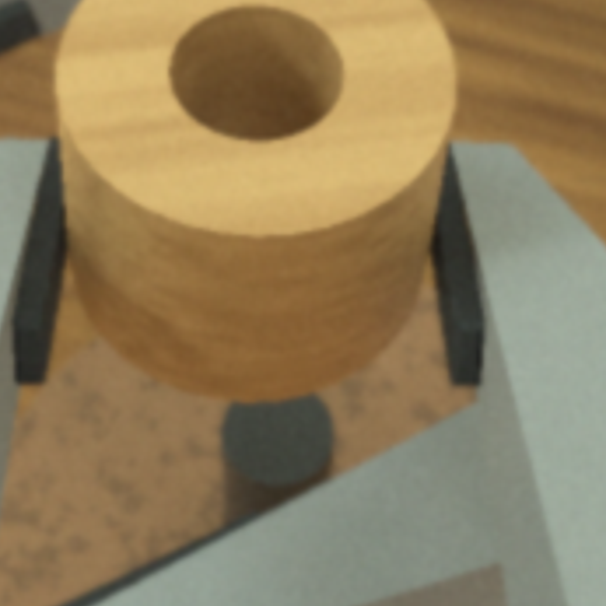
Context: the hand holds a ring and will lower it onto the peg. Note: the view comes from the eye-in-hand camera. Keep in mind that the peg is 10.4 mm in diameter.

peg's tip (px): (278, 431)
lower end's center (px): (247, 250)
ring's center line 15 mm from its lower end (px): (253, 127)
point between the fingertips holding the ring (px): (249, 164)
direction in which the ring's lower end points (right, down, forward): [-0.04, 0.57, 0.82]
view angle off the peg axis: 23°
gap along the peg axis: 36.7 mm
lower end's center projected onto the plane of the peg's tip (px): (246, 442)

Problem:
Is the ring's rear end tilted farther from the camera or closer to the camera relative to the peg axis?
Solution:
farther

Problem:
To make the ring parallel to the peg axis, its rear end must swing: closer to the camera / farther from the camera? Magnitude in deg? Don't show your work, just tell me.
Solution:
6° closer

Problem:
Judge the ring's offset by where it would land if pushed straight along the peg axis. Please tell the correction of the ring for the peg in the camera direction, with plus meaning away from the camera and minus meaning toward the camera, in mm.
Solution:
+1.2 mm

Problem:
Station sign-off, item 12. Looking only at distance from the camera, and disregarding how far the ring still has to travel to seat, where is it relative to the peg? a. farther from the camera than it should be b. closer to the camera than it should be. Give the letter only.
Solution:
b
